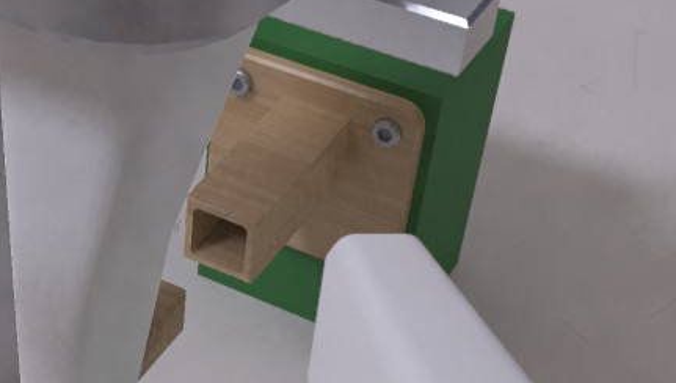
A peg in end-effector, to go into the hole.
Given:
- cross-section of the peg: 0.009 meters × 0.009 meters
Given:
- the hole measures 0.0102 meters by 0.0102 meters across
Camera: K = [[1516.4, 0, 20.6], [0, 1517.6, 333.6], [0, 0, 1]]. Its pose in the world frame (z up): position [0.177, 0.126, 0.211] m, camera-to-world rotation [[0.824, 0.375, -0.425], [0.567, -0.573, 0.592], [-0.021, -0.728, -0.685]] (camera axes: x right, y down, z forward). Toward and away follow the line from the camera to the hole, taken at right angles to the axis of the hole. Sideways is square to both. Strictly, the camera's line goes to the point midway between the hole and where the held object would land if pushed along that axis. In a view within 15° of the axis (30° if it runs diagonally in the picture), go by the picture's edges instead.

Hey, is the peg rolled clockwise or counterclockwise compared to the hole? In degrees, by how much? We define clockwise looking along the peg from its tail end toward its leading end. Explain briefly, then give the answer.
Across its leading end, its midline runs from (136, 290) to (184, 310)
Matched to the hole, that would run from (136, 290) to (184, 310)
So it's rolled about 0°
Answer: 0°

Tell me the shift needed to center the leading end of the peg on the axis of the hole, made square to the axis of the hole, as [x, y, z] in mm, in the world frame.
[-0.1, 0.0, -1.2]

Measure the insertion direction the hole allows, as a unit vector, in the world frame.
[0.00, 1.00, 0.00]

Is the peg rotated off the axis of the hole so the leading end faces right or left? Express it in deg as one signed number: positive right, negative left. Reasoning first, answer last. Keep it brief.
Leading end at (160, 300)
10 mm back along its center line: (128, 336)
If it were straight, that would be at (127, 336)
The difference has a component of 0.4 px right
At about 6.39 px/mm, that's 0.4 / 6.39 = 0.1 mm
Its tail end leans asin(0.1 / 10) = 1° that way, so its leading end points left
Answer: -1

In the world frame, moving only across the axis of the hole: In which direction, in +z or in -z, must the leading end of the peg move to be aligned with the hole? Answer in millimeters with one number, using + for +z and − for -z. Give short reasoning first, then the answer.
Move right ≈ 0.5 mm, along [0.88, 0.00, -0.47]
Move away from the camera ≈ 1.1 mm, along [-0.47, 0.00, -0.88]
z: 0.5 × -0.47 + 1.1 × -0.88 = -1.2 mm
Answer: -1.2

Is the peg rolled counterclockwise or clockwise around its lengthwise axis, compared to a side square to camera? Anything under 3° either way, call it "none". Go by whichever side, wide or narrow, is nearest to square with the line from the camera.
counterclockwise

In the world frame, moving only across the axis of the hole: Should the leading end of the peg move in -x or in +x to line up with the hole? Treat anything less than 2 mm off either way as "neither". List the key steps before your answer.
Move right ≈ 0.5 mm, along [0.88, 0.00, -0.47]
Move away from the camera ≈ 1.1 mm, along [-0.47, 0.00, -0.88]
x: 0.5 × 0.88 + 1.1 × -0.47 = -0.1 mm
Answer: neither

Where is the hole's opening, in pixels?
(218, 241)

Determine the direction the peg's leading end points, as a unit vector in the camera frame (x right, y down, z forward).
[0.56, -0.58, 0.59]

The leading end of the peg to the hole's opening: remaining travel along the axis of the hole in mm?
19.3 mm

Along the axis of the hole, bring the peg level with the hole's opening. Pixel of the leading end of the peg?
(219, 236)

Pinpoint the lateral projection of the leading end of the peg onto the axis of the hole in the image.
(159, 305)
